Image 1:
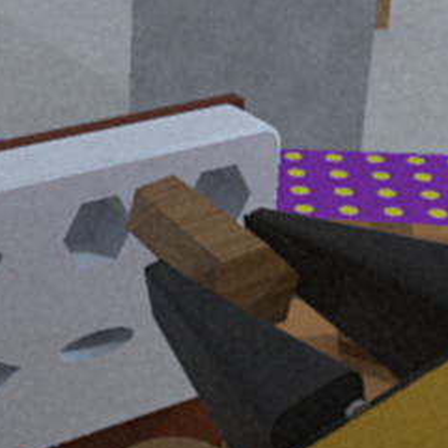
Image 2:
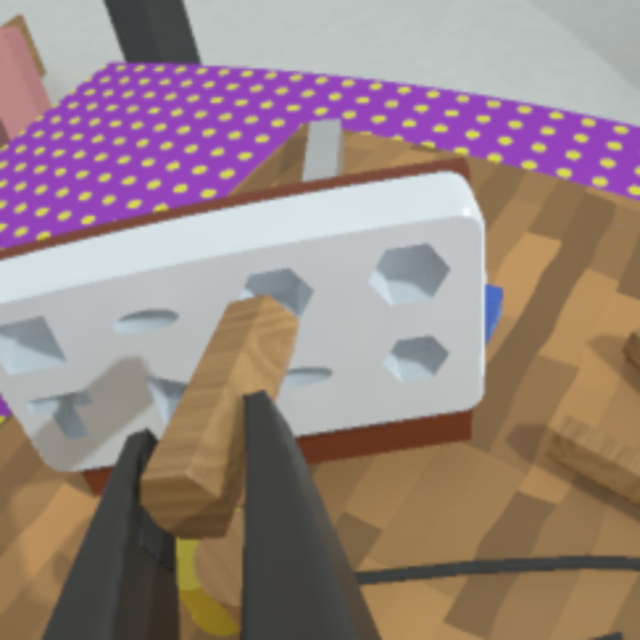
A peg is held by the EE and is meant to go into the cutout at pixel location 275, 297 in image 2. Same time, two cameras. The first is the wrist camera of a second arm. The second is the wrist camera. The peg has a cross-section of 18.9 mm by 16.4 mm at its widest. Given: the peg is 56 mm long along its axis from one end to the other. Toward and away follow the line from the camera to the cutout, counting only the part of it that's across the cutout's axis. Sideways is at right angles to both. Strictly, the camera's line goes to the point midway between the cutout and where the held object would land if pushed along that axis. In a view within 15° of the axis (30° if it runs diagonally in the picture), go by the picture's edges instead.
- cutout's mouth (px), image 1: (99, 232)
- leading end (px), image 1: (163, 214)
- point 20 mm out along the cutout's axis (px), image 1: (142, 264)
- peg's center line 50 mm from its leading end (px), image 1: (243, 282)
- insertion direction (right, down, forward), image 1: [-0.56, -0.37, 0.74]
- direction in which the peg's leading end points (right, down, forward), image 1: [-0.31, -0.26, 0.91]
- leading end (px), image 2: (262, 327)
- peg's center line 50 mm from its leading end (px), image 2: (193, 486)
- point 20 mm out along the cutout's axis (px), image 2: (280, 348)
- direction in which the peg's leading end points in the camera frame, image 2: [0.29, -0.71, 0.64]
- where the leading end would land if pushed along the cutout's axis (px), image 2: (255, 245)
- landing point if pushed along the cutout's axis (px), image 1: (94, 167)
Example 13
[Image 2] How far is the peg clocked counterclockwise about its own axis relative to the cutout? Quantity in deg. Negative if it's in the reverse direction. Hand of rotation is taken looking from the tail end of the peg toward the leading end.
13
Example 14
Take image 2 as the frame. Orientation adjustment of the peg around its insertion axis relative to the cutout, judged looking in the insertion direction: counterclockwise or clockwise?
clockwise
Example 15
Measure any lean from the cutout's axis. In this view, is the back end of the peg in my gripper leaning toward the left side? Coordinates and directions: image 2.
Yes
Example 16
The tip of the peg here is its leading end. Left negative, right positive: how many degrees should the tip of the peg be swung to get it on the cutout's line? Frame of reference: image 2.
-17°
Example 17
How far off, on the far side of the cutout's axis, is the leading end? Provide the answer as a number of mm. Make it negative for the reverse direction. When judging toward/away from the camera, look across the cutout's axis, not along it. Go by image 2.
-17.9
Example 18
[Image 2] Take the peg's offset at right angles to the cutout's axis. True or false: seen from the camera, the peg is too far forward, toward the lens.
True
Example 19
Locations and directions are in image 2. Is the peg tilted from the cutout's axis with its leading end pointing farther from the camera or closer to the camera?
farther
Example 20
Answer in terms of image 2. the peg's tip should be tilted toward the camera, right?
yes
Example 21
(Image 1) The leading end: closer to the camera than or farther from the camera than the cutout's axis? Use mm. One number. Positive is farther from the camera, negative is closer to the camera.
-13.4
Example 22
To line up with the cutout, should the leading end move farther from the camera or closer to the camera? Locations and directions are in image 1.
farther
